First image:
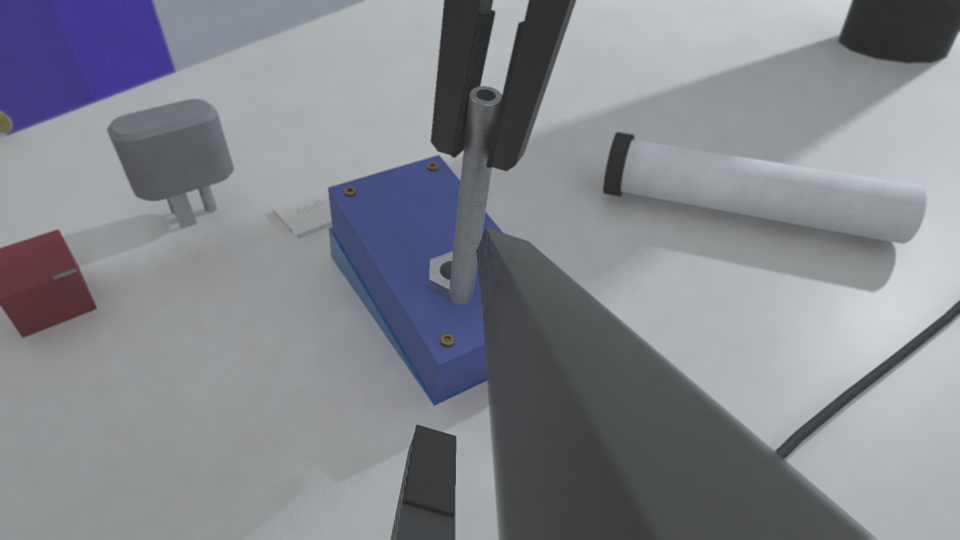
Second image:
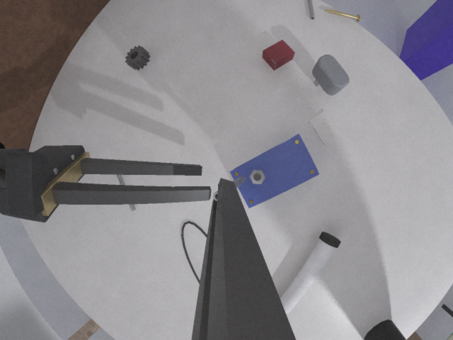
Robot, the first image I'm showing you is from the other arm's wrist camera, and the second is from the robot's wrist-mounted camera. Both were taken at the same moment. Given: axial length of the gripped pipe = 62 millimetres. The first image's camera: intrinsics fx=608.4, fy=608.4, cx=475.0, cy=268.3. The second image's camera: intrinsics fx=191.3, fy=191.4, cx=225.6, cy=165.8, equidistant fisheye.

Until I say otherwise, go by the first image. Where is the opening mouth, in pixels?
[452, 270]
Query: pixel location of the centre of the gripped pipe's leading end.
[460, 294]
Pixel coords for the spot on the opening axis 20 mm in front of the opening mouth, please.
[457, 221]
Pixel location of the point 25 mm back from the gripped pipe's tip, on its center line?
[469, 228]
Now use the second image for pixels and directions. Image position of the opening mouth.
[257, 177]
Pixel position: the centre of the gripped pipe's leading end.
[242, 179]
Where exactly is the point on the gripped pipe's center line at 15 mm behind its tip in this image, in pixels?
[237, 182]
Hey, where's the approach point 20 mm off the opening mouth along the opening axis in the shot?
[253, 181]
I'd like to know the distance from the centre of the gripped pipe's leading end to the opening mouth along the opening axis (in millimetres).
5.8
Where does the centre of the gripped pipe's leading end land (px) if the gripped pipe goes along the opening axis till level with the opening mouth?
[243, 178]
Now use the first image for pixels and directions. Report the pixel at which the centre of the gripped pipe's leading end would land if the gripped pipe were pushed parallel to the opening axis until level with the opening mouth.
[459, 307]
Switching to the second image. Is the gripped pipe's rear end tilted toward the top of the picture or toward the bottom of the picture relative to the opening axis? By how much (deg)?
0°
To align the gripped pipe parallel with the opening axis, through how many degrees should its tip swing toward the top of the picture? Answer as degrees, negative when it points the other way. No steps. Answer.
0
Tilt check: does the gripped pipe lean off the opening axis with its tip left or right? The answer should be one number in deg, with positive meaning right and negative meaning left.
0
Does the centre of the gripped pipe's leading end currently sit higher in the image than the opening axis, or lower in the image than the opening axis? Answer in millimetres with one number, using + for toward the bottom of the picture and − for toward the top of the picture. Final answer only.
1.9
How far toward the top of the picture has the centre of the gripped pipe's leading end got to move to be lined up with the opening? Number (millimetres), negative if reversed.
1.9
